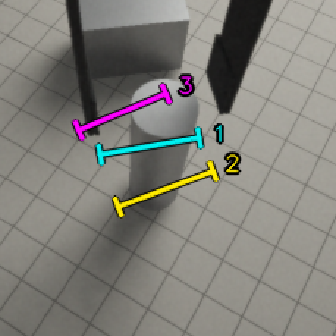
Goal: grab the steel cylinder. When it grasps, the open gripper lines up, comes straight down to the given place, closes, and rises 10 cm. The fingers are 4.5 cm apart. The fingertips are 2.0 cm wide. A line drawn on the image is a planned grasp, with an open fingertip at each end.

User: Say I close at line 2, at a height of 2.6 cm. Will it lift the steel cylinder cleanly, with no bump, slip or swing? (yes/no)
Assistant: yes
